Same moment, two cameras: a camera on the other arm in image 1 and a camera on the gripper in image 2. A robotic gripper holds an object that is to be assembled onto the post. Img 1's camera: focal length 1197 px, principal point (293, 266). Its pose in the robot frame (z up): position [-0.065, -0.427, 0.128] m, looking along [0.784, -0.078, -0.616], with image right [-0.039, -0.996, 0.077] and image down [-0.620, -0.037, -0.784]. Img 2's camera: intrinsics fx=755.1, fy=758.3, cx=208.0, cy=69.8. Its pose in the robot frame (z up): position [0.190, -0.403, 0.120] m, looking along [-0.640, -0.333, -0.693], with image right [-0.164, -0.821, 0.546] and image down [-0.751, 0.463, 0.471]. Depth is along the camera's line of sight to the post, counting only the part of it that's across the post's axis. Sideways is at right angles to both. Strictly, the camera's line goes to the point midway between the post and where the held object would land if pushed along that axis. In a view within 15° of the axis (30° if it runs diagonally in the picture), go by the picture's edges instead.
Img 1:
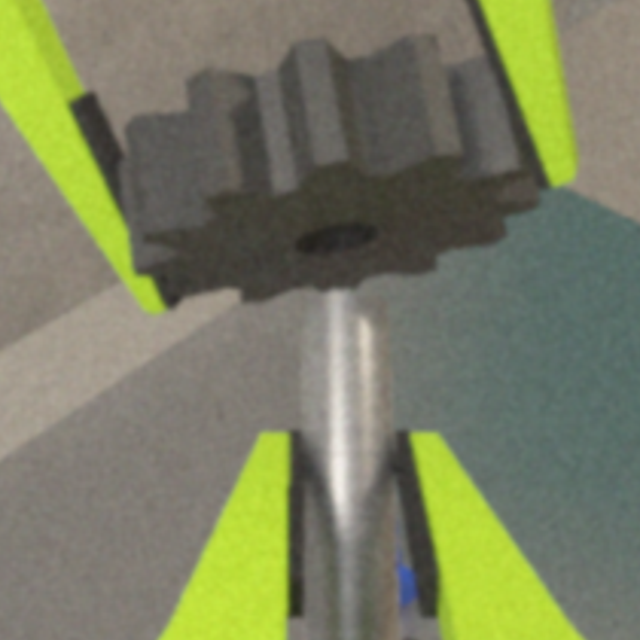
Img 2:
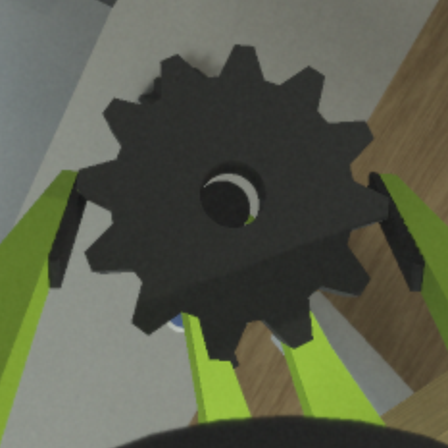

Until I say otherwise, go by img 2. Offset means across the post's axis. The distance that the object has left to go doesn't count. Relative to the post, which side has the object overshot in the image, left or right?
Right

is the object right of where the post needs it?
yes

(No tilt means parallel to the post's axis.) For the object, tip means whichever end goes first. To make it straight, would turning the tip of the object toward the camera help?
Yes

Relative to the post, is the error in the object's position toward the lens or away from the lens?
Toward the lens
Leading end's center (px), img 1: (336, 239)
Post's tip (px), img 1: (345, 307)
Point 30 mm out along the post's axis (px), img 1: (341, 123)
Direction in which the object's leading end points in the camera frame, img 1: [0.16, 0.94, -0.30]
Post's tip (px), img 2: (223, 206)
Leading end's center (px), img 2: (228, 203)
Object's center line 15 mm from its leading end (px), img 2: (232, 194)
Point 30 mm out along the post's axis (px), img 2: (242, 157)
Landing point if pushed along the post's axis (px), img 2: (223, 217)
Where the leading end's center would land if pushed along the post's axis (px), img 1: (337, 301)
